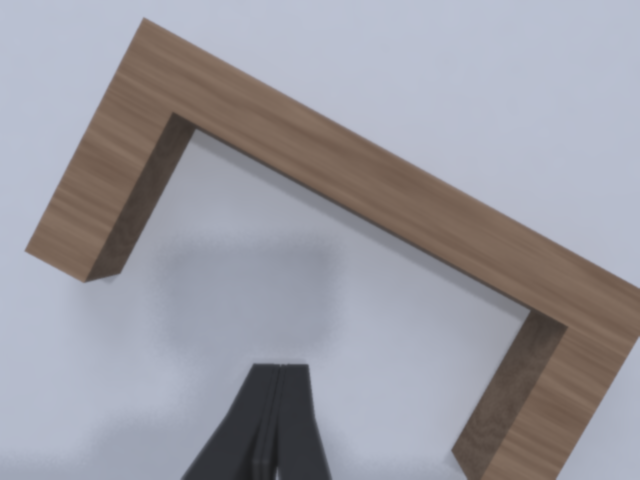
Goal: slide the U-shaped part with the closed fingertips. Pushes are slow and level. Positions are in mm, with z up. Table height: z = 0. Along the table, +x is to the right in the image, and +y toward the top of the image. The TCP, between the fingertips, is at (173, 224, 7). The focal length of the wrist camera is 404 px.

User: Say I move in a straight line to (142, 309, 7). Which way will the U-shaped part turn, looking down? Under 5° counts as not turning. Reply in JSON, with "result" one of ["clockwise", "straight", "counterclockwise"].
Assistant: {"result": "clockwise"}

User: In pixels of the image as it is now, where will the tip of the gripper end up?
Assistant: (156, 49)

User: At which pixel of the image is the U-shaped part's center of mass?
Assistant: (360, 235)

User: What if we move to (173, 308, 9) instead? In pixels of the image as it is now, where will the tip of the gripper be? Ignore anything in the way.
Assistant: (278, 49)
